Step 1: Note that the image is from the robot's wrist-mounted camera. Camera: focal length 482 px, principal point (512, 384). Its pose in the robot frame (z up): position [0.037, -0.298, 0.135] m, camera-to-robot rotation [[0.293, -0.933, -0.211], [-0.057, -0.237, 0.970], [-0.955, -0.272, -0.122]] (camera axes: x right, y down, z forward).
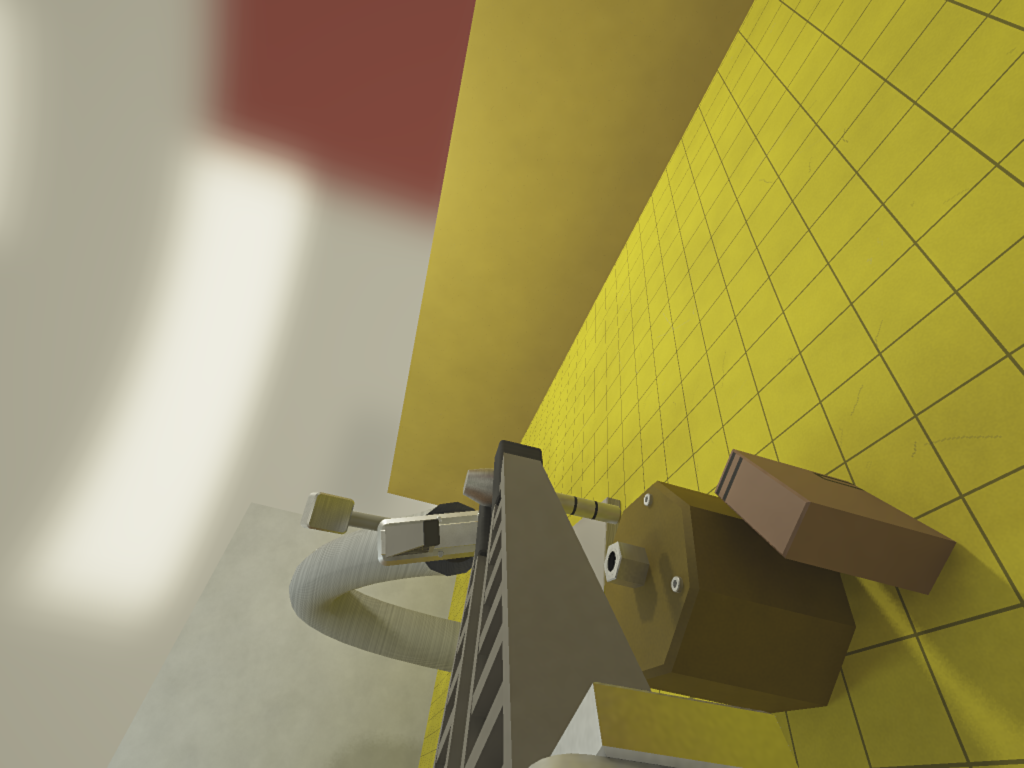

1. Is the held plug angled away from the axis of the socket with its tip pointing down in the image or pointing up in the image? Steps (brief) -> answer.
Tip at (618, 515)
50 mm back along its center line: (480, 485)
If it were straight, that would be at (481, 480)
The difference has a component of 4.8 px down in the image
At about 3.03 px/mm, that's 4.8 / 3.03 = 1.6 mm
Its tail end leans asin(1.6 / 50) = 2° that way, so its tip points up in the image
Answer: Up
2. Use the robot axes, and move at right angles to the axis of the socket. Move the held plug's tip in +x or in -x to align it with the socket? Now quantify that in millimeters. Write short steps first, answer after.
Move down in the image ≈ 15.6 mm, along [-0.89, -0.45, 0.00]
Move away from the camera ≈ 4.1 mm, along [-0.45, 0.89, 0.00]
x: 15.6 × -0.89 + 4.1 × -0.45 = -15.7 mm
Answer: 15.7 mm -x
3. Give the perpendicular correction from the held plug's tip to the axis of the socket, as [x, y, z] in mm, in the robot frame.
[-15.7, -3.4, 0.0]
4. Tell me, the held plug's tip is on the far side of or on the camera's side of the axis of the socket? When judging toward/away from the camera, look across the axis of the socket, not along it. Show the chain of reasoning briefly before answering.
Tip at (618, 515), socket at (611, 561)
Gap along the axis ≈ 2.0 mm
Pushed straight in, it lands at (624, 517)
Its miss has a component of 4.7 px towards the camera
Scale that way ≈ 1.16 px/mm
Offset = 4.7 / 1.16 = 4.1 mm
Answer: Camera's side
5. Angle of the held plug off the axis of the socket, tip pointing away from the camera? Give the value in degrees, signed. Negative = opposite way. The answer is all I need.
-1
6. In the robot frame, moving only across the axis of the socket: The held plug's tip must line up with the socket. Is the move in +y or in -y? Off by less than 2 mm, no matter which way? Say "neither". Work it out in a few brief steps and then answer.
Move down in the image ≈ 15.6 mm, along [-0.89, -0.45, 0.00]
Move away from the camera ≈ 4.1 mm, along [-0.45, 0.89, 0.00]
y: 15.6 × -0.45 + 4.1 × 0.89 = -3.4 mm
Answer: -y
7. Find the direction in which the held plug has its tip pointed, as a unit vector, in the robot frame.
[0.03, 0.01, -1.00]
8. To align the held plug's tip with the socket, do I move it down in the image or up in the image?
Down
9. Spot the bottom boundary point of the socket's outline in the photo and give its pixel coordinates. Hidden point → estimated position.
(609, 571)
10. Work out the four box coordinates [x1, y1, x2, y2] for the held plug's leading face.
[616, 509, 621, 522]
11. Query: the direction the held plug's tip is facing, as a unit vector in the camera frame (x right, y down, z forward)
[0.96, 0.24, 0.12]
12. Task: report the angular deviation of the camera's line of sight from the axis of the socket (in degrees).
67
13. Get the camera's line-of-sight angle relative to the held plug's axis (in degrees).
68
